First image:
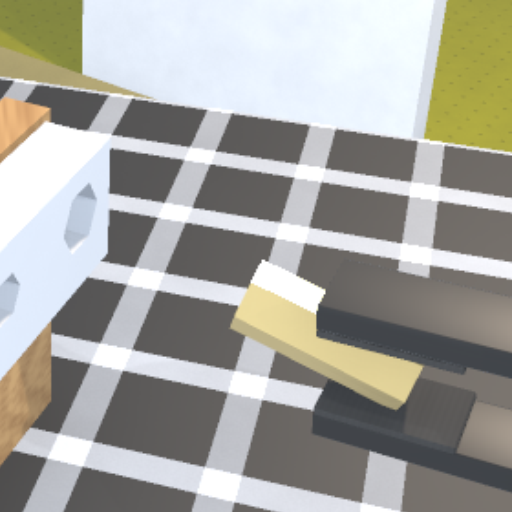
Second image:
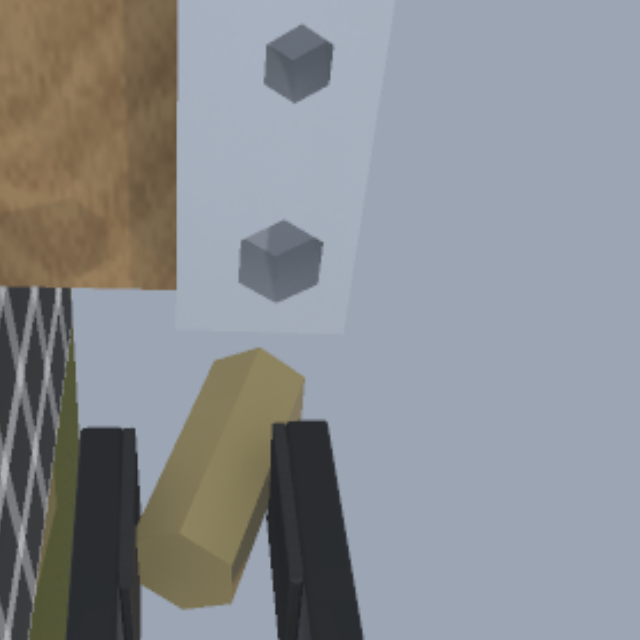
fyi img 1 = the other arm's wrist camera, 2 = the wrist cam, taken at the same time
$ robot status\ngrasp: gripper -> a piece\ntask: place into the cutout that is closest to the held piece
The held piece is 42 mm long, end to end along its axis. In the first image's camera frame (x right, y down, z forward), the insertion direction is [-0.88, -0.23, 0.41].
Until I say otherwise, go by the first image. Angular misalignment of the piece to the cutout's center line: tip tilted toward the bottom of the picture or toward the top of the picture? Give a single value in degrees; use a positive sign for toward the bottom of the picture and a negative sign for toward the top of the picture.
-10

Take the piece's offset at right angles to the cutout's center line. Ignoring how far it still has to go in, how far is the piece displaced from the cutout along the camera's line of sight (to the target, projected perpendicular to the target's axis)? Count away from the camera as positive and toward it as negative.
-0.7 mm

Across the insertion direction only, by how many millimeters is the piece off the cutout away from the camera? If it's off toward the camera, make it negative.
-0.7 mm

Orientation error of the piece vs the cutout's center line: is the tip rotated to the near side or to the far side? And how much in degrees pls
12 degrees to the near side

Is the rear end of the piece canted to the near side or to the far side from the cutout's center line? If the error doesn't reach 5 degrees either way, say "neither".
far side
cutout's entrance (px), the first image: (80, 218)
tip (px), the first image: (246, 293)
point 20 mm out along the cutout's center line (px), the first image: (154, 239)
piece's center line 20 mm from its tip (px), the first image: (324, 333)
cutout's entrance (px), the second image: (279, 262)
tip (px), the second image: (258, 389)
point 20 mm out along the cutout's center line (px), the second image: (281, 322)
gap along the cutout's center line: 45.6 mm
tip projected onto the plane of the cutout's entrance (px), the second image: (258, 242)
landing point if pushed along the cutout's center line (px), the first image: (72, 242)

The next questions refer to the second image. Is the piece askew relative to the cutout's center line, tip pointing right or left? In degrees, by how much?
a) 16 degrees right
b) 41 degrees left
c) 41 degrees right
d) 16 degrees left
a
